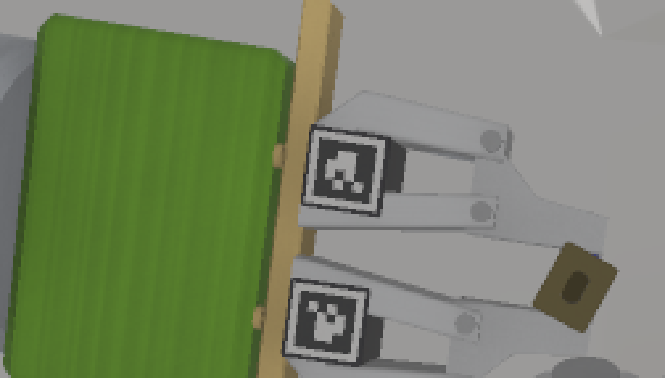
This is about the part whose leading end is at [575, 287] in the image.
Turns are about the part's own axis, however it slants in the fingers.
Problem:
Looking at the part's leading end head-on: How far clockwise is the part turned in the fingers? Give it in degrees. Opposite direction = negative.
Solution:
20.5
